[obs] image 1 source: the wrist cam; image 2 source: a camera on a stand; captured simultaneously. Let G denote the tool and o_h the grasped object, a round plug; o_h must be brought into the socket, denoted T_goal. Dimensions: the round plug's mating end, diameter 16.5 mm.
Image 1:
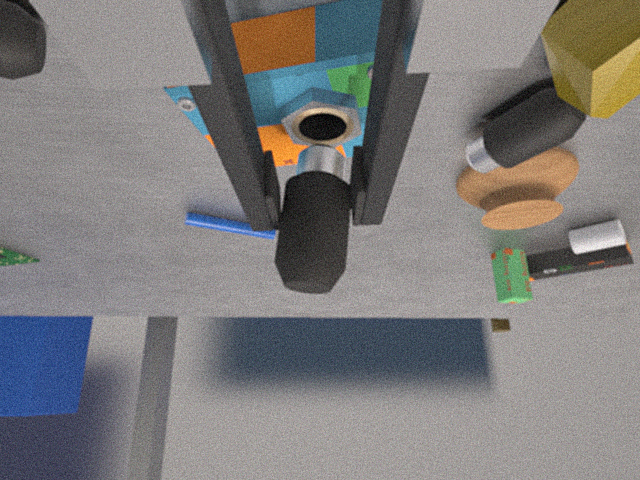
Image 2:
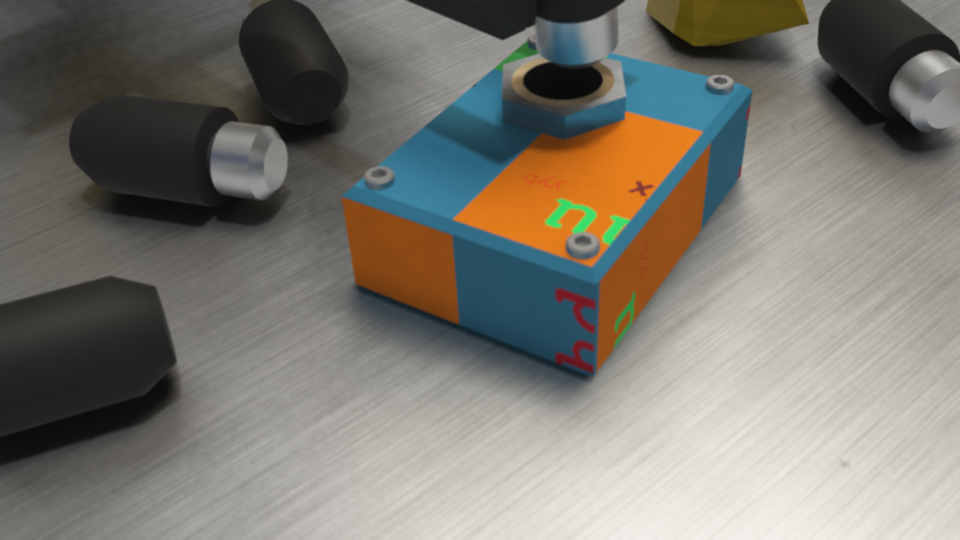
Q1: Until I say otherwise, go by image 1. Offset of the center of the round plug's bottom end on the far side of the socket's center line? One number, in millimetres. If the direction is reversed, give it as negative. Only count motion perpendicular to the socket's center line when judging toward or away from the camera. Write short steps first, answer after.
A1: Image 1: tip at x=322, y=153, socket at x=322, y=127
Image 2: tip at x=578, y=52, socket at x=562, y=79
Let g be the gap along the axis, d the offset away from image 1's camera, and s the offset to the right in image 1
s ≈ -0.1 mm
In image 1 it looks 8.6 mm out along the axis: 0.82 g + 0.57 d = 8.6
In image 2 it looks 5.4 mm out along the axis: 0.87 g - 0.32 d + 0.37 s = 5.4
Solving: g = 7.7 mm, d = 4.0 mm
Answer: +4.0
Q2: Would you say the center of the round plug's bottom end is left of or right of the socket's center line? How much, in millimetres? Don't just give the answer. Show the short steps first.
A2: Tip at x=322, y=153, socket at x=322, y=127
Gap along the axis ≈ 7.7 mm
Pushed straight in, it lands at x=322, y=134
Its miss has a component of 0.3 px left
Scale that way ≈ 2.88 px/mm
Offset = 0.3 / 2.88 = 0.1 mm
Answer: 0.1 mm left
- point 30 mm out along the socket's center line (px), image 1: x=323, y=207
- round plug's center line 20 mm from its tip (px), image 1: x=316, y=205
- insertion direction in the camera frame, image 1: [-0.01, -0.94, 0.34]
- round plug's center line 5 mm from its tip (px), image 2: x=576, y=30
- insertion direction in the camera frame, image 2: [0.05, 0.77, 0.64]
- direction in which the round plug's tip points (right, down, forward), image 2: [0.13, 0.72, 0.68]
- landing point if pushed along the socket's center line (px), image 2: x=577, y=86
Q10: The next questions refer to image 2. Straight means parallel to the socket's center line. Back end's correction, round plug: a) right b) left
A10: a
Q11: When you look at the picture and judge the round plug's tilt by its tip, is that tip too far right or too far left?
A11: The tip is too far right.
